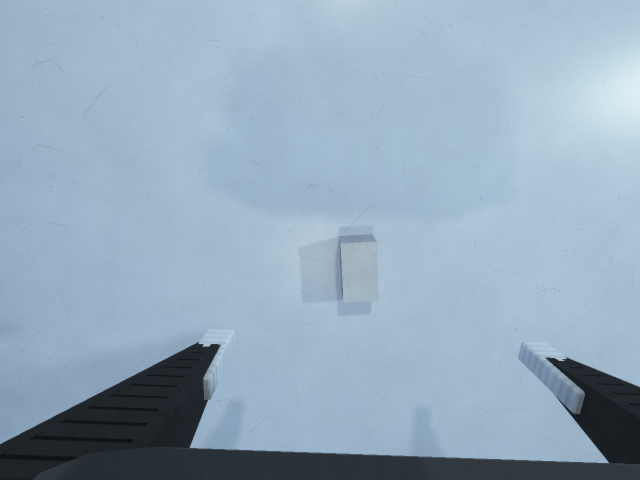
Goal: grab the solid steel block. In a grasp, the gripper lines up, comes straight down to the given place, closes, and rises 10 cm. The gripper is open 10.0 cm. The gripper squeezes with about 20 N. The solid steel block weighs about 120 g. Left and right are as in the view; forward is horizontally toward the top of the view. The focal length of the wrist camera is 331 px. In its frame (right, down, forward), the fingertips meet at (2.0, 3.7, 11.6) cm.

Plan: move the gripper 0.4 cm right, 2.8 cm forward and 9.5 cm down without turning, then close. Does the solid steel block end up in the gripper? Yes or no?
No
